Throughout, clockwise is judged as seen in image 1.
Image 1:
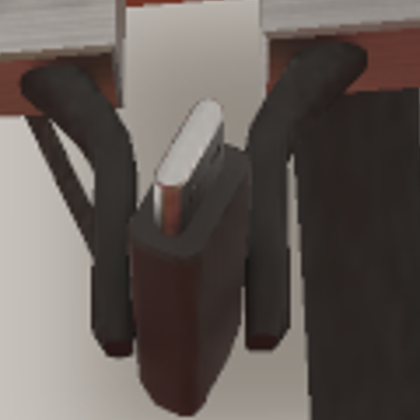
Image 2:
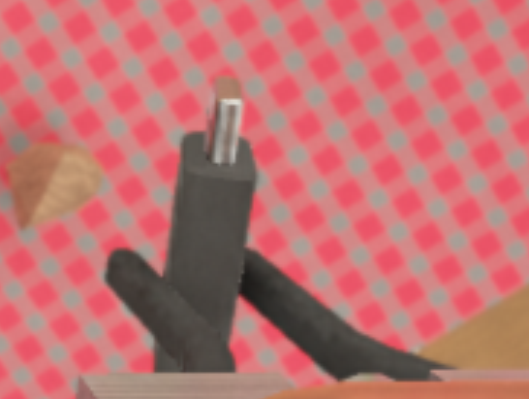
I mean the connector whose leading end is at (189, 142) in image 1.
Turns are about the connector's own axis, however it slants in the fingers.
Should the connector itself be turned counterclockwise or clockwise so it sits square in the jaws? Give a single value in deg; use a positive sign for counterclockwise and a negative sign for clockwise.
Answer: 27

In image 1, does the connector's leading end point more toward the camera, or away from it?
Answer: toward

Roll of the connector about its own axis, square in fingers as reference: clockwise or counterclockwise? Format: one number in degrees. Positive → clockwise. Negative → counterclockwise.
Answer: 27
